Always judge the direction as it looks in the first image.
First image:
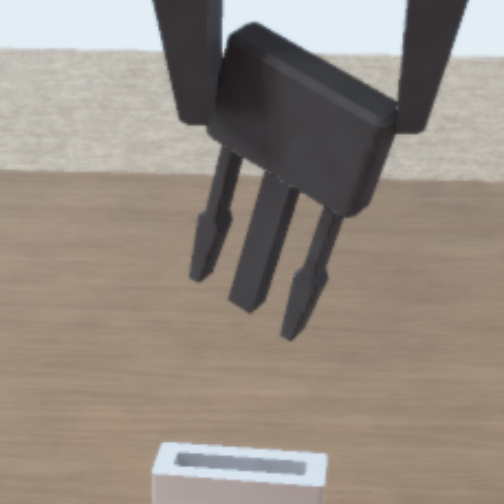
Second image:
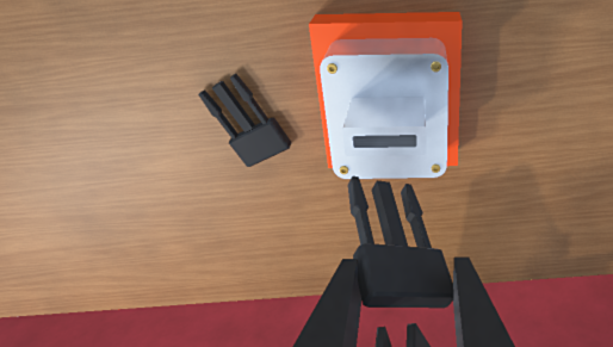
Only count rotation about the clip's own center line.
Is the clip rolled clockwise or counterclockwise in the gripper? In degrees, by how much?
27 degrees clockwise
